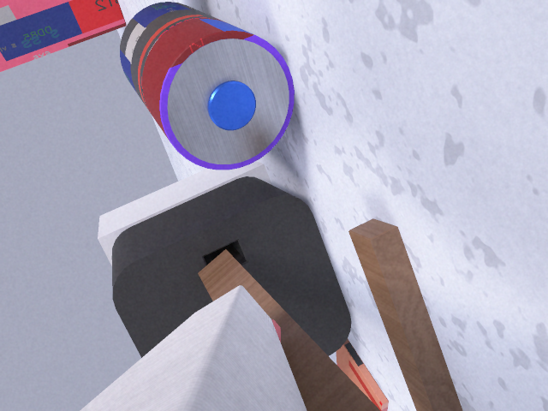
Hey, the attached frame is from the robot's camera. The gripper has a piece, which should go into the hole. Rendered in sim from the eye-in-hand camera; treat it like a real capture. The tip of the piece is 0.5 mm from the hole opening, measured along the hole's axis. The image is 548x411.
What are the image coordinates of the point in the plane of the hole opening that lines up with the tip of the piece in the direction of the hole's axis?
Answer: (218,268)

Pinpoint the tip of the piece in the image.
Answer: (218,269)

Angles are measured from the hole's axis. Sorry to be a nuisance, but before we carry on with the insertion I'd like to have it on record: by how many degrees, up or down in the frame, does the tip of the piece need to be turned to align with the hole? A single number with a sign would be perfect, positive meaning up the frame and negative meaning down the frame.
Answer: +5°

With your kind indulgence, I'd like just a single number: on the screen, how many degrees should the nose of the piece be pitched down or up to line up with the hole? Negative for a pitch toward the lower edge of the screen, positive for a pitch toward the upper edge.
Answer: +5°

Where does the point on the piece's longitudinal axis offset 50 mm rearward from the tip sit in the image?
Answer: (280,352)

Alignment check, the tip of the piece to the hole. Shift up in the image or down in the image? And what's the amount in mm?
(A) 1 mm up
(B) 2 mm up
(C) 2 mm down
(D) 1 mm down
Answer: B

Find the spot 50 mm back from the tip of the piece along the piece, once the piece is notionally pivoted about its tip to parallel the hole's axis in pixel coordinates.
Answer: (293,380)

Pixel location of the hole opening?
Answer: (225,259)

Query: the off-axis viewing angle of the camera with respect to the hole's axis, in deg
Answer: 21°

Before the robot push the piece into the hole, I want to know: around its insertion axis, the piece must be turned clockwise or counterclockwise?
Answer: Clockwise

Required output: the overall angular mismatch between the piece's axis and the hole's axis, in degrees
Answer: 5°
